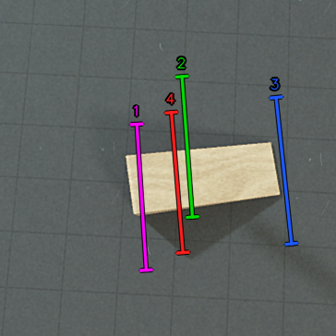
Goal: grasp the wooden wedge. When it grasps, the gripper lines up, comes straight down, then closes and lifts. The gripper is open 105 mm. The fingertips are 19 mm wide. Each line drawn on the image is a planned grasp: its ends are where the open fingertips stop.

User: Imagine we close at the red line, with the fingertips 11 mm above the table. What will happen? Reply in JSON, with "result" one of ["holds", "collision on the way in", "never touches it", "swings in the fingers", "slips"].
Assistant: {"result": "holds"}
